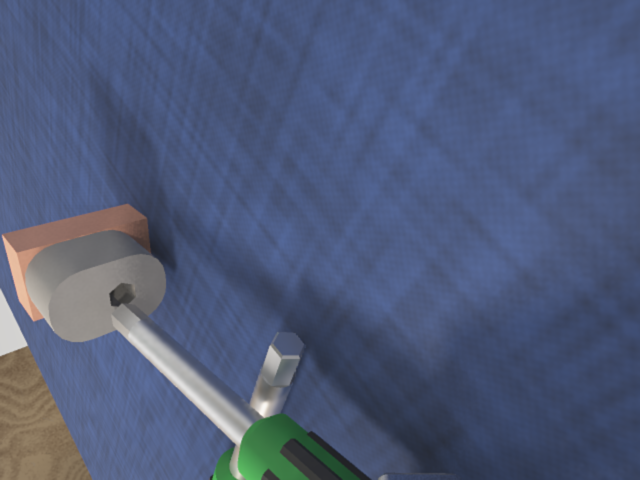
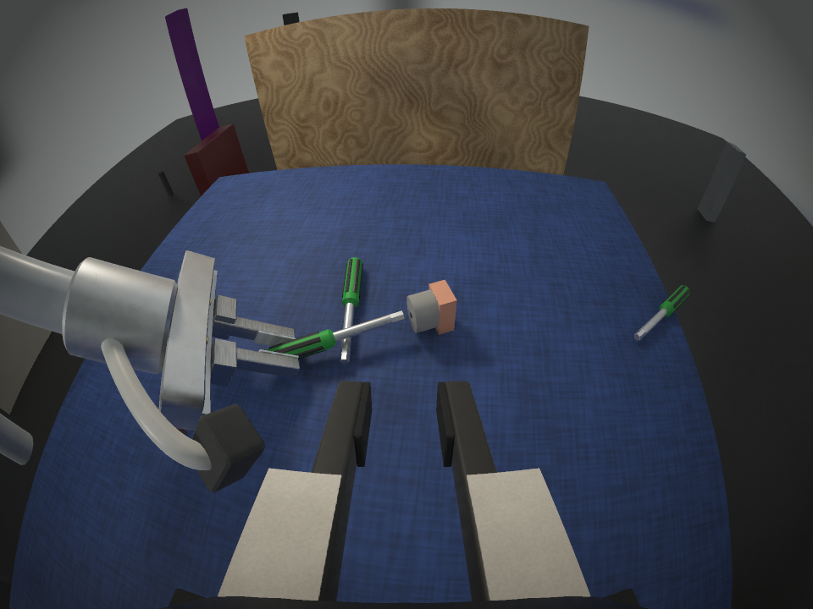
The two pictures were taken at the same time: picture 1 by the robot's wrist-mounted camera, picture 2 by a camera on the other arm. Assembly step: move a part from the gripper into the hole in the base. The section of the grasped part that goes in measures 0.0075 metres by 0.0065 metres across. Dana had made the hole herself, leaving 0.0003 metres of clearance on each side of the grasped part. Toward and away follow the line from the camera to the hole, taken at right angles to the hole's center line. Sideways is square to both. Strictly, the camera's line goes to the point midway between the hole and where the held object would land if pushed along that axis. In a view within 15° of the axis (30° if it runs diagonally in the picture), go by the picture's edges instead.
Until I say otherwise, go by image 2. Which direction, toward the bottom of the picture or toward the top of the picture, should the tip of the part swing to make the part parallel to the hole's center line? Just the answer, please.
down
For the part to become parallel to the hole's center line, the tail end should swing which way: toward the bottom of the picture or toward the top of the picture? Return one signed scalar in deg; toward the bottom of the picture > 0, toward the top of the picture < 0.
-2
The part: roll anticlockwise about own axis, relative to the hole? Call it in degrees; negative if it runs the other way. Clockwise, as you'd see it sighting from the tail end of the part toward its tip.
0
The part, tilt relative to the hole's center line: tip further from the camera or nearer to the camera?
nearer
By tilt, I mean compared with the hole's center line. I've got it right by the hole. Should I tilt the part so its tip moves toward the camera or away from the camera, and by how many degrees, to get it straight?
Tip away from the camera, 3°
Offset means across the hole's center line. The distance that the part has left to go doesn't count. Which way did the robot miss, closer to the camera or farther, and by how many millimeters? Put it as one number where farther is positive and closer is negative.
-1.0 mm
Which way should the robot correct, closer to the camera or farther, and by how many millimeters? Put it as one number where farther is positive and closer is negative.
+1.0 mm
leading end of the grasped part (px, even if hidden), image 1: [123, 314]
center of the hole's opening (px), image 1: [122, 295]
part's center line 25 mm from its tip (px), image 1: [175, 361]
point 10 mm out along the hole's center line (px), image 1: [139, 312]
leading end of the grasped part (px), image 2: [403, 314]
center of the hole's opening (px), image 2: [411, 317]
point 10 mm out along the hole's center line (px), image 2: [399, 320]
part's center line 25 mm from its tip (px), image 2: [372, 325]
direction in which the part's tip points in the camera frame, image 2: [0.95, -0.30, 0.12]
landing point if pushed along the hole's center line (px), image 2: [410, 312]
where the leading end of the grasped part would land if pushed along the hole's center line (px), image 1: [114, 304]
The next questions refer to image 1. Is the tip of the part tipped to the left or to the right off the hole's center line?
left
